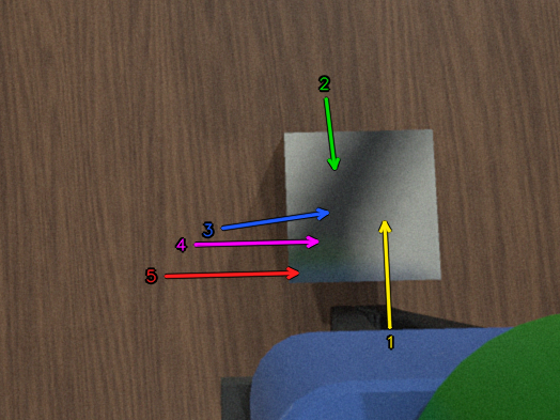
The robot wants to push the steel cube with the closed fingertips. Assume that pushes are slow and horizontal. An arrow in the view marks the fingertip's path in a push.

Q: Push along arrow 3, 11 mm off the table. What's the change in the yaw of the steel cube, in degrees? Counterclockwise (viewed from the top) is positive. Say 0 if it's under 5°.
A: 0
